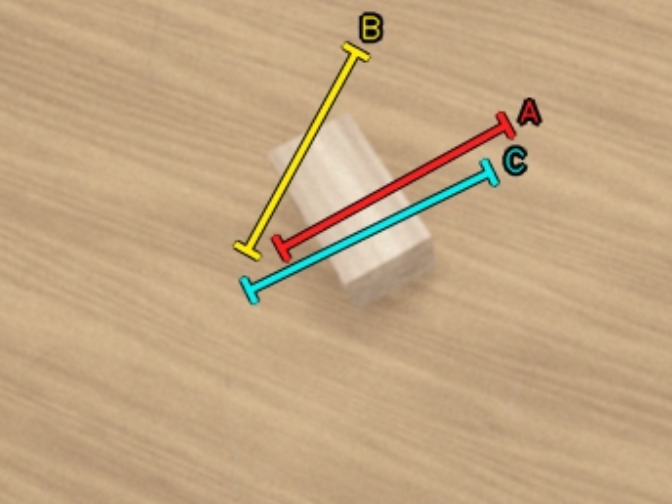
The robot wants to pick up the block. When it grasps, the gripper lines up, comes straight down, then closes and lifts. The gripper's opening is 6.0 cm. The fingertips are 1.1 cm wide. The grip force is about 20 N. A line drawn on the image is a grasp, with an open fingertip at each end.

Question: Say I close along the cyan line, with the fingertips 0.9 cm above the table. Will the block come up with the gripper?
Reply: Yes
